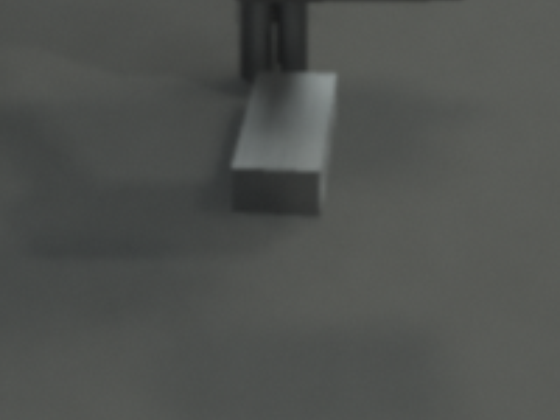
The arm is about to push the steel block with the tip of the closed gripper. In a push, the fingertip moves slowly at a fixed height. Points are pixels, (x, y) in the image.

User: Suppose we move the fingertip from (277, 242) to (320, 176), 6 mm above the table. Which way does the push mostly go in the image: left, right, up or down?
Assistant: up

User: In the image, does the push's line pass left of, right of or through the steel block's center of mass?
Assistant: Right of it

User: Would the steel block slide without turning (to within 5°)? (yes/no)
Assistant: no
